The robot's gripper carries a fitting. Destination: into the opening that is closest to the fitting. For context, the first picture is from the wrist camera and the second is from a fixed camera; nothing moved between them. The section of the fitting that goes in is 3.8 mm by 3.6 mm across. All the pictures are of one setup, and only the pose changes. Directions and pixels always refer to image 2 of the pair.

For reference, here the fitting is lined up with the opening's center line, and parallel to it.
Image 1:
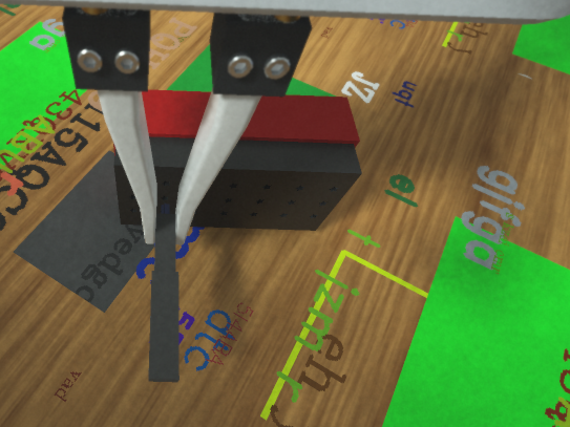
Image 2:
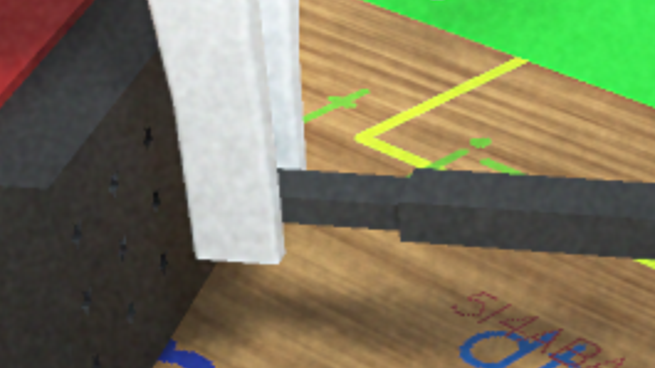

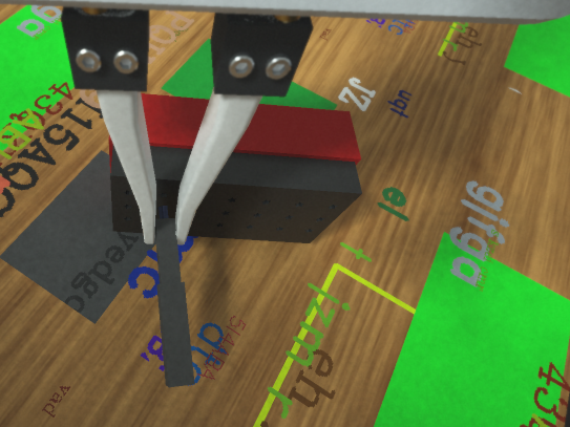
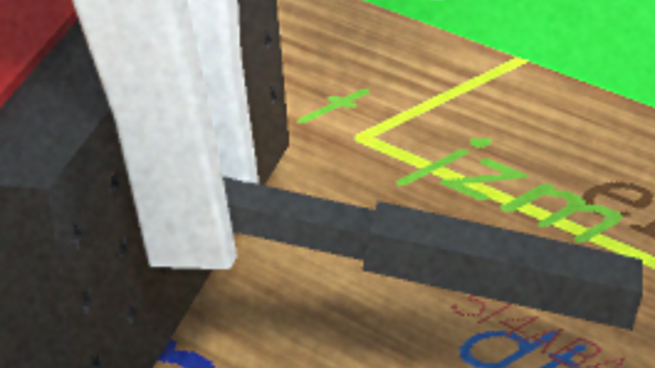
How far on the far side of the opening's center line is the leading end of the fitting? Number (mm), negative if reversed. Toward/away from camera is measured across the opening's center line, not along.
0.0
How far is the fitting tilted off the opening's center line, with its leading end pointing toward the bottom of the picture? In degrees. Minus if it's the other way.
-8.5
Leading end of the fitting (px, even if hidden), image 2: [150, 186]
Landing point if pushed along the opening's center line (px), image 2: [113, 184]
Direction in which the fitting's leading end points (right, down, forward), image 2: [-0.98, -0.22, 0.00]
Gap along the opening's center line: 5.8 mm
